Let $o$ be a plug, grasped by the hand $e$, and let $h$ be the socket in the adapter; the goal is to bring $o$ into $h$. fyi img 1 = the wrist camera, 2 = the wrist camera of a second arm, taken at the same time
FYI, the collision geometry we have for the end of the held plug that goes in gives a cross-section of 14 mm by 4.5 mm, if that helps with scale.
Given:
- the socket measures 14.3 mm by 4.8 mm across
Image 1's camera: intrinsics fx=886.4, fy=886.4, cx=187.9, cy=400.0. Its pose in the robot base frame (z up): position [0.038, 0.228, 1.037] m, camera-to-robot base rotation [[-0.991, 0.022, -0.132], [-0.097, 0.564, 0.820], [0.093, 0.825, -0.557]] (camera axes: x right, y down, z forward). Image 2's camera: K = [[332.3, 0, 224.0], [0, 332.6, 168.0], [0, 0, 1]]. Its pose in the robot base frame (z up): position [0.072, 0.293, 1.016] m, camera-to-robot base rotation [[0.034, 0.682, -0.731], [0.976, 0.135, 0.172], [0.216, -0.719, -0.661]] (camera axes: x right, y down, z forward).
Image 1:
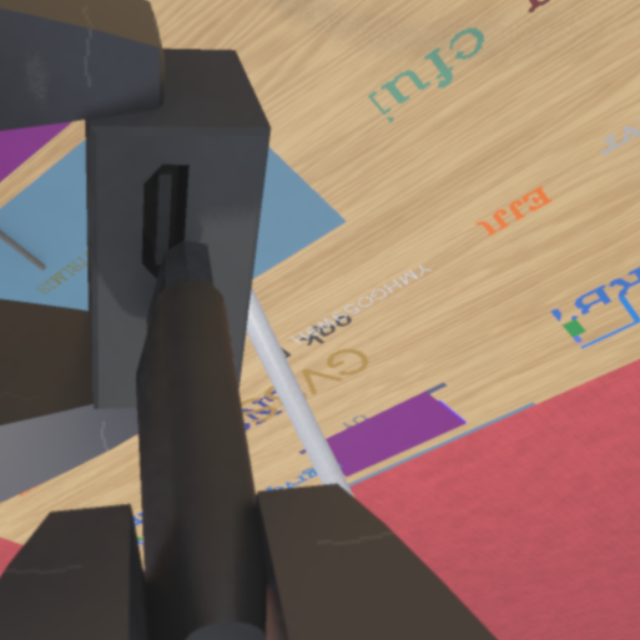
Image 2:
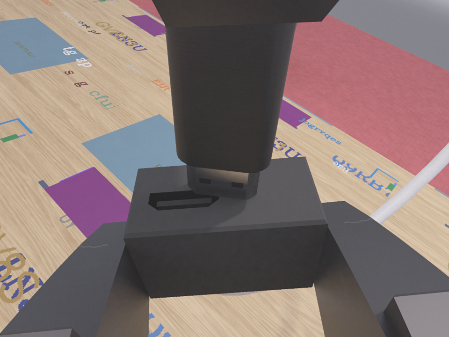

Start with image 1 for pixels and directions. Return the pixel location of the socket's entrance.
(164, 224)
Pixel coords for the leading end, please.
(173, 288)
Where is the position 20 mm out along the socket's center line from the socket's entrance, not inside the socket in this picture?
(184, 328)
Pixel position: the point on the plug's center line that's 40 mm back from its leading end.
(202, 581)
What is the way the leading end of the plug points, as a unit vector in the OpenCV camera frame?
[-0.07, -0.71, 0.70]
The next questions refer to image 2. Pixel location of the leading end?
(222, 189)
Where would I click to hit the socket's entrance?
(183, 199)
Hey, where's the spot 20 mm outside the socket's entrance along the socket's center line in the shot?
(166, 116)
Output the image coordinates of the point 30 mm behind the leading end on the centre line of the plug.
(228, 46)
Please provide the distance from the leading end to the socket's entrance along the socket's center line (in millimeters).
0.8 mm
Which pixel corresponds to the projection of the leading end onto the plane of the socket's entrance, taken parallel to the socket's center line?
(222, 191)
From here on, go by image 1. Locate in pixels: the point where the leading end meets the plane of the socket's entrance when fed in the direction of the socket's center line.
(172, 285)
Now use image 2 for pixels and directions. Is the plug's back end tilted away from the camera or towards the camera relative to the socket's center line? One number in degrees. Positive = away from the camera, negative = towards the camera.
-3
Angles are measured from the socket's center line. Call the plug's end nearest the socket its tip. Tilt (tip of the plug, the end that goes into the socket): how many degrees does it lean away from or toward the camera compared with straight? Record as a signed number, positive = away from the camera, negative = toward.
3°
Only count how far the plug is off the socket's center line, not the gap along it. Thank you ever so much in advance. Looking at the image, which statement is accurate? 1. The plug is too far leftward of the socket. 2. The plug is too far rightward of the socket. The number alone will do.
2
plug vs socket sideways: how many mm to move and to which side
8.0 mm, left
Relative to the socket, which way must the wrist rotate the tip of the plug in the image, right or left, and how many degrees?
Right, 5 degrees
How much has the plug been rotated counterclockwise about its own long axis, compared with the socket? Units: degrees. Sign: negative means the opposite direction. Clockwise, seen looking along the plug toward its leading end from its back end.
-10
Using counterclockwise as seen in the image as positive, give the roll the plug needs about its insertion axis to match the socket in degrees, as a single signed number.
10
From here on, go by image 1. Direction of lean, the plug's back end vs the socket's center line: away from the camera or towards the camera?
Away
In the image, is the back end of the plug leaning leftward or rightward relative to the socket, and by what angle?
Leftward, 3°
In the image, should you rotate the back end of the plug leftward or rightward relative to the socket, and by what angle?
Rightward, 3°
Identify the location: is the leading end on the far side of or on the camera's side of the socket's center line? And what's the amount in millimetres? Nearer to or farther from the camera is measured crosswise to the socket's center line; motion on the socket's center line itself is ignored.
Far side, 8.0 mm
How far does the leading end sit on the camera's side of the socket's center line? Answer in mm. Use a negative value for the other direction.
-8.0
